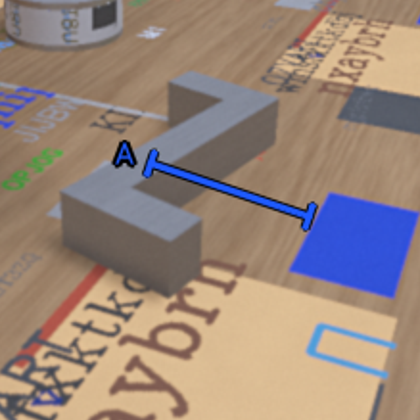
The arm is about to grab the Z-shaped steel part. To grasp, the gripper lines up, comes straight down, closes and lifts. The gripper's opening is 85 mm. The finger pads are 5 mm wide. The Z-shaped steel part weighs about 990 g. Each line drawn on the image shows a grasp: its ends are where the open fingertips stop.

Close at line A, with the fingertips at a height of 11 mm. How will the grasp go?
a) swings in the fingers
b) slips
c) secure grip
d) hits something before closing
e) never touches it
c
